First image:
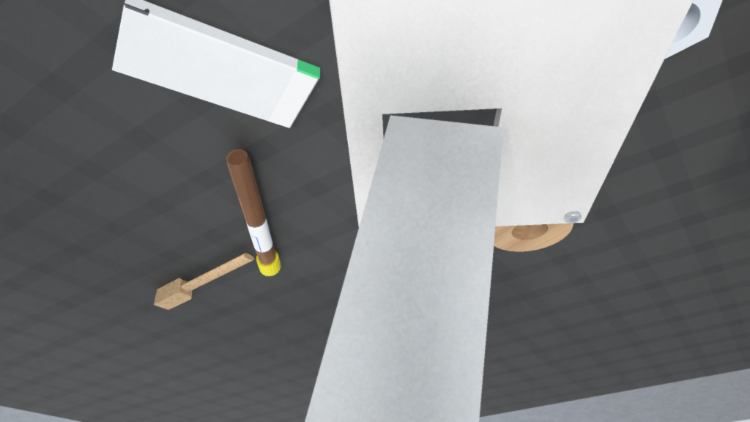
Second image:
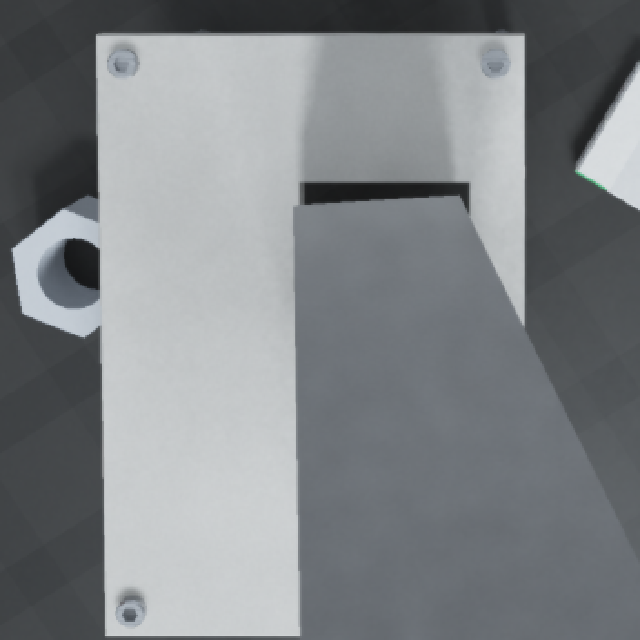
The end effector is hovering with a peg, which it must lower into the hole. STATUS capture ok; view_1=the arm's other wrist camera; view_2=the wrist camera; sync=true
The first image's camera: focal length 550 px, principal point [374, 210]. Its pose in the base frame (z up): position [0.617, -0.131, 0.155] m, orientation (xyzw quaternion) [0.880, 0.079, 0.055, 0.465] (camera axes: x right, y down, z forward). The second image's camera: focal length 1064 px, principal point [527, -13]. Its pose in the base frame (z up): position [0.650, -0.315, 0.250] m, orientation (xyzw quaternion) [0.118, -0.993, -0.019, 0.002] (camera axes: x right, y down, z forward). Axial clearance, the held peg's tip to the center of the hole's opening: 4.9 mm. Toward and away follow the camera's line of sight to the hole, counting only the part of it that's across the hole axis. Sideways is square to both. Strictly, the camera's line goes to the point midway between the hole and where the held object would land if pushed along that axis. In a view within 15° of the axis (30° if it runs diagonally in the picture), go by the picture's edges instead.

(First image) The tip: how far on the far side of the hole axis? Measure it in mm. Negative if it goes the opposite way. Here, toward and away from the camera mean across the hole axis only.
-0.7
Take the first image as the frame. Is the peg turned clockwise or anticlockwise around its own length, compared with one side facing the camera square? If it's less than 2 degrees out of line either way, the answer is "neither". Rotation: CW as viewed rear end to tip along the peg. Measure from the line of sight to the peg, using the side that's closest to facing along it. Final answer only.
anticlockwise
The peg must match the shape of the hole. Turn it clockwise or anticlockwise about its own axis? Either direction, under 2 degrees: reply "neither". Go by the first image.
neither
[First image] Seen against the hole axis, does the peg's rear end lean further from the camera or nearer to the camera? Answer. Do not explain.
nearer
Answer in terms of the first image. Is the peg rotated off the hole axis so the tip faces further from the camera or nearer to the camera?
further
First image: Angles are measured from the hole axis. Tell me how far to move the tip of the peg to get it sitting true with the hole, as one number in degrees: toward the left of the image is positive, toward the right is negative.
12°
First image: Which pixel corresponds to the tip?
[442, 161]
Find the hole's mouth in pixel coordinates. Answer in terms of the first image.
[438, 150]
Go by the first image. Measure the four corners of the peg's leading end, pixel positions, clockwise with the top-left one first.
[390, 115], [503, 127], [489, 201], [391, 189]
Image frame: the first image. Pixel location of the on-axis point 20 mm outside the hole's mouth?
[445, 205]
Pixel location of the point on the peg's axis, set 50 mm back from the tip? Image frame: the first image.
[416, 312]
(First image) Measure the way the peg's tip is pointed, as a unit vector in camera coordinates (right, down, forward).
[0.20, -0.76, 0.62]
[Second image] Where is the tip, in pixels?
[378, 279]
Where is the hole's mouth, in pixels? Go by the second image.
[384, 266]
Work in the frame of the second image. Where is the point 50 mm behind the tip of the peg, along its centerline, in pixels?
[407, 420]
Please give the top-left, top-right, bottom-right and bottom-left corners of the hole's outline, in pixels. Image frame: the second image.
[298, 182], [470, 182], [470, 351], [300, 350]
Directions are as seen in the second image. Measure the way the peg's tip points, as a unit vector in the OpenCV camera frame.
[-0.22, -0.13, 0.97]
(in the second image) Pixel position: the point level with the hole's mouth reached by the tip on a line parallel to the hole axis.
[381, 271]
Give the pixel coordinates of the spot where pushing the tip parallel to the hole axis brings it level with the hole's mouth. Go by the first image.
[441, 148]
